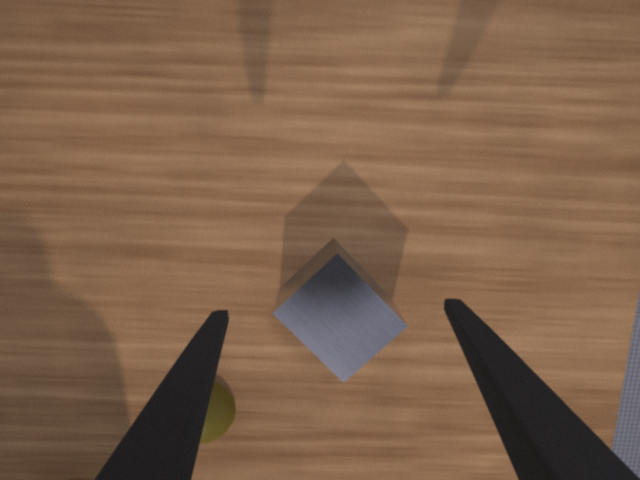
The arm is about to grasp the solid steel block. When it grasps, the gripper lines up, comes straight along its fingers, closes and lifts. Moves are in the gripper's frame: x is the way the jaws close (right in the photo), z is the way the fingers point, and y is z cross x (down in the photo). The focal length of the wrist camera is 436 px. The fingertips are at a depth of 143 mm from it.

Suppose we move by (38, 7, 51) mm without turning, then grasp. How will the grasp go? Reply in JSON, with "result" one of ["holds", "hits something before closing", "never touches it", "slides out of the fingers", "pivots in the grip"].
{"result": "hits something before closing"}

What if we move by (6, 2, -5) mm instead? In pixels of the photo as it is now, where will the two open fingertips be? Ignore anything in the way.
(244, 328) and (466, 316)

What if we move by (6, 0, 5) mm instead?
(249, 306) and (459, 295)
